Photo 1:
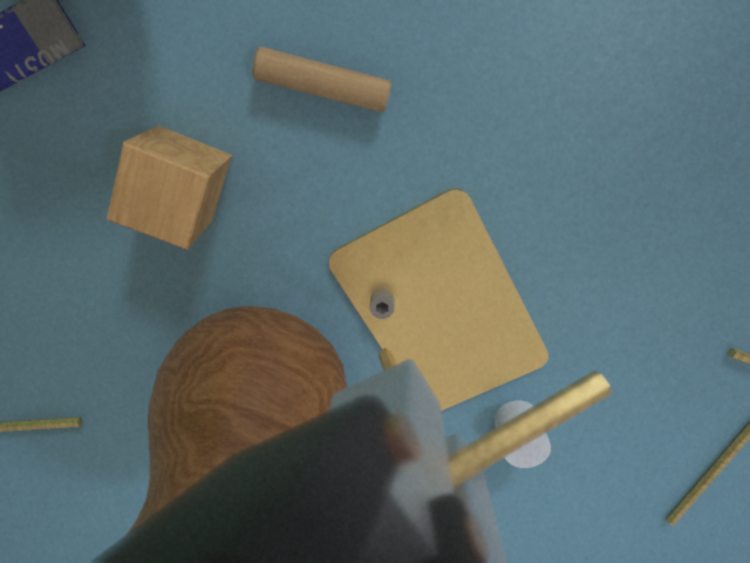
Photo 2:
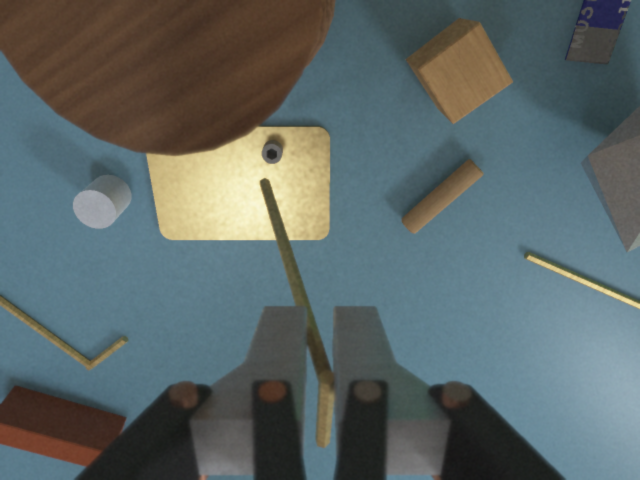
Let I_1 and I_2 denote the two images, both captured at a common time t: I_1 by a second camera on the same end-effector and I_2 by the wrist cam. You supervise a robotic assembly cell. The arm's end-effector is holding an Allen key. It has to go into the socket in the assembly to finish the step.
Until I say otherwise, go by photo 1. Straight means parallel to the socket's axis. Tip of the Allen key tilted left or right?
Left

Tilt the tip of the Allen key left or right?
Right

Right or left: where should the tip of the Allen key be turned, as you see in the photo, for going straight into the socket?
right

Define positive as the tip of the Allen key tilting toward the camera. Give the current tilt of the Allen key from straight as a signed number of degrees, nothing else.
-20

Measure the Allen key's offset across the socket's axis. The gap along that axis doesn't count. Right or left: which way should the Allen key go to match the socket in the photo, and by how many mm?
Left, 0.7 mm

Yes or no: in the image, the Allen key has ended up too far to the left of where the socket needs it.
No

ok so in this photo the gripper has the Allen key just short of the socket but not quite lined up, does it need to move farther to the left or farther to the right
farther to the left
